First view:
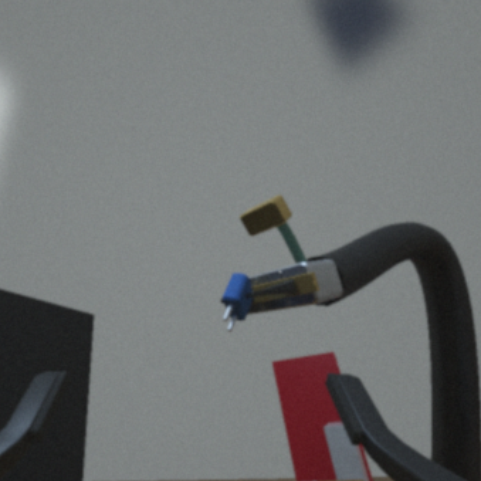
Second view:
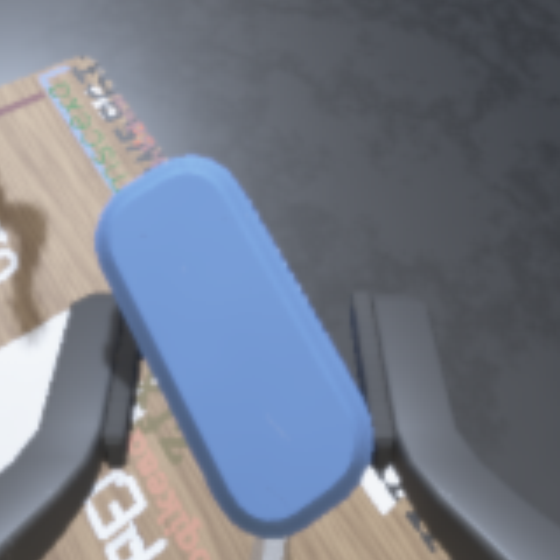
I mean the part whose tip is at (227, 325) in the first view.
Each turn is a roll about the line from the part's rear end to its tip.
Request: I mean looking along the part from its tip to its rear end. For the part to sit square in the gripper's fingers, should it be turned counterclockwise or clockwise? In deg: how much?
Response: Counterclockwise, 31.6°

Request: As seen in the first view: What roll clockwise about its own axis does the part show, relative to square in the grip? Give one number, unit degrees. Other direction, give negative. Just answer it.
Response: 31.6
